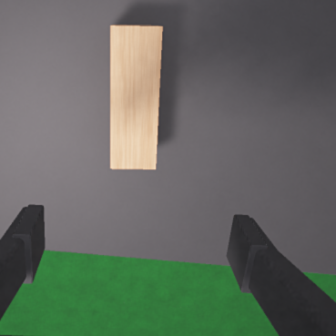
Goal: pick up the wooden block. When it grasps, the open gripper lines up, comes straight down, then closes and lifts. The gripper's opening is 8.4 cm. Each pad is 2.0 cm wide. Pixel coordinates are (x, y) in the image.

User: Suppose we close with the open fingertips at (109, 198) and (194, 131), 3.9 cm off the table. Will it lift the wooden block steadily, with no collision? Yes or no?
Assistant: No
